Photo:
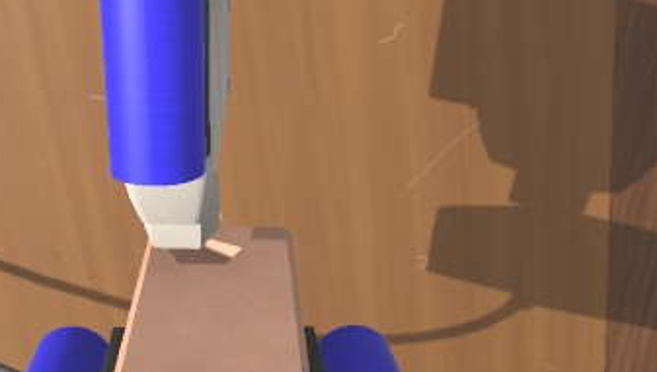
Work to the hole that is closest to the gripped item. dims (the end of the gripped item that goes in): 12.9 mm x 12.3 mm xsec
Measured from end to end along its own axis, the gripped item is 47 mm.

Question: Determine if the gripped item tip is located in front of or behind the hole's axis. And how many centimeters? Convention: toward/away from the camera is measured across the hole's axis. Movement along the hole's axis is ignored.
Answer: In front, 0.3 cm

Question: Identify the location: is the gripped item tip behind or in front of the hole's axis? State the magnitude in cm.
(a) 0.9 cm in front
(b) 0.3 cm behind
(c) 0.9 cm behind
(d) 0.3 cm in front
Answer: d
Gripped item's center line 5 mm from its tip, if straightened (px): (179, 206)
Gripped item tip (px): (180, 234)
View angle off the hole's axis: 69°
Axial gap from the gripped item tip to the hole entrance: 0.4 cm
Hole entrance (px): (203, 251)
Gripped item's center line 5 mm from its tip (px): (179, 207)

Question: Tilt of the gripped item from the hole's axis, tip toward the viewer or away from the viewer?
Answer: Away

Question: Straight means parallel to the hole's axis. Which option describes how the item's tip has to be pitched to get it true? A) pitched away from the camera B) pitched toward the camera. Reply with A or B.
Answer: B
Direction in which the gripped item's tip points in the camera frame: [0.00, 0.82, 0.57]

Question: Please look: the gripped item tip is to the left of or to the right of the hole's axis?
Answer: Left

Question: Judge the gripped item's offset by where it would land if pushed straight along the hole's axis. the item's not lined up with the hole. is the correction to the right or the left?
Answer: to the right
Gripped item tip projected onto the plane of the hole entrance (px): (180, 259)
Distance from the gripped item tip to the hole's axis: 0.5 cm
